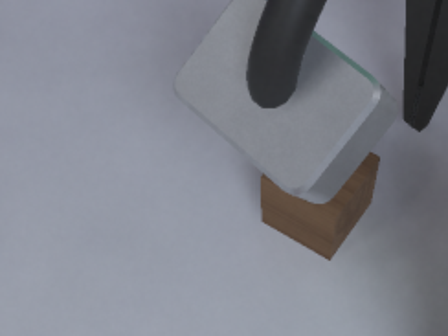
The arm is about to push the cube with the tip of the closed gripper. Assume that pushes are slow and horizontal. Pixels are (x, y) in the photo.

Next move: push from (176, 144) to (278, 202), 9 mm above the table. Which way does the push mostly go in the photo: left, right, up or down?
right

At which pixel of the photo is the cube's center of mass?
(318, 190)

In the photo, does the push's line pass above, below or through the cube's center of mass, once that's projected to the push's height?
Below it

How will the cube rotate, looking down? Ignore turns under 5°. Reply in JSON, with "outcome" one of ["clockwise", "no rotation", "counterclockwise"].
{"outcome": "counterclockwise"}
